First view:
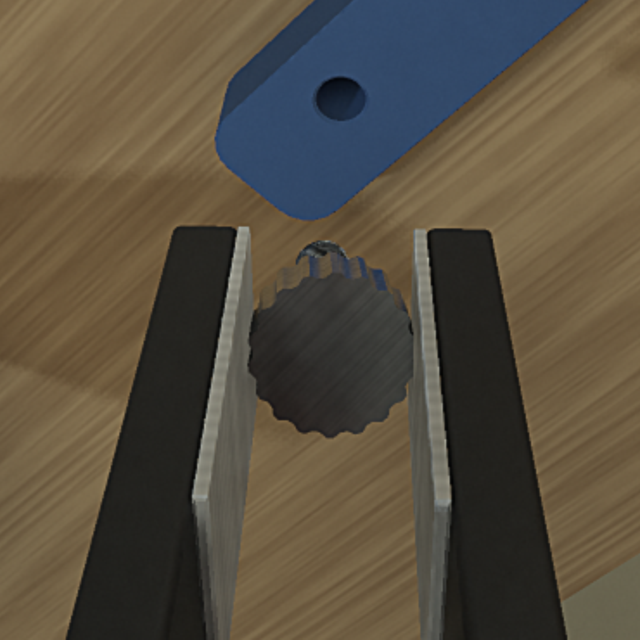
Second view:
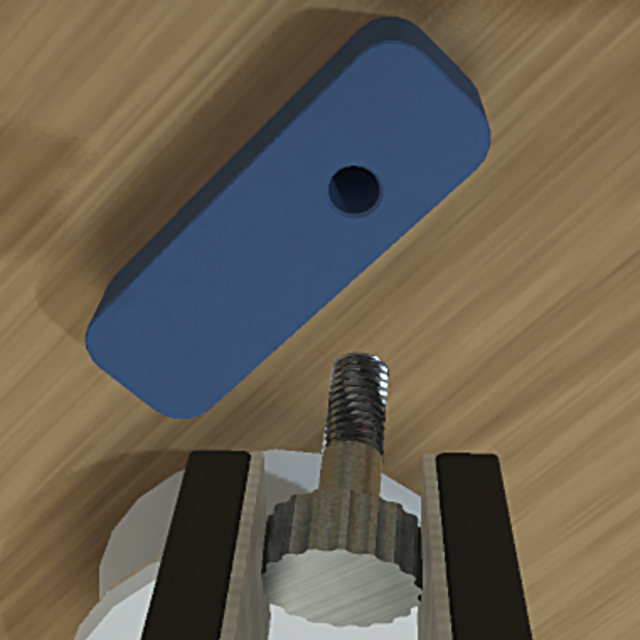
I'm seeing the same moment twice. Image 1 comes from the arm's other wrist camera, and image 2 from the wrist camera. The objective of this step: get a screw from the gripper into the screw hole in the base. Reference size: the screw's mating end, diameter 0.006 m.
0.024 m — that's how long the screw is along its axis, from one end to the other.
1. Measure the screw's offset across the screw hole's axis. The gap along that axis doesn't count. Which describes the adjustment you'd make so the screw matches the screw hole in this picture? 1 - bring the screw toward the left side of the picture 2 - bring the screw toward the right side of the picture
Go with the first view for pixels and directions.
2
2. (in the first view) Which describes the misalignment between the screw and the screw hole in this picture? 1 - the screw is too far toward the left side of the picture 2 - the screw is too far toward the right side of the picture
1
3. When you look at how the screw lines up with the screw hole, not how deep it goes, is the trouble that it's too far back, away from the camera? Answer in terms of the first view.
No
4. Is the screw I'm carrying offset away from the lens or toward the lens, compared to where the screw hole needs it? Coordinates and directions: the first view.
It's offset toward the lens.
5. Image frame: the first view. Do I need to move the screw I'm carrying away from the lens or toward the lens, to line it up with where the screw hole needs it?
I need to move it away from the lens.
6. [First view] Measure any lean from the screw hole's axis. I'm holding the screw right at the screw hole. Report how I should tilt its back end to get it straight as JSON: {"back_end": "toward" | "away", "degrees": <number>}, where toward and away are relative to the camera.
{"back_end": "away", "degrees": 20}
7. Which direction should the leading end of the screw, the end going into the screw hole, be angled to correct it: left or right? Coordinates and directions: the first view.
right
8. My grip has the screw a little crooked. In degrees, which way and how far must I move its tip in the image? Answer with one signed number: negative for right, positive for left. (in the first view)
-3°
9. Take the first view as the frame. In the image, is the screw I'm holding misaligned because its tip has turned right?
No
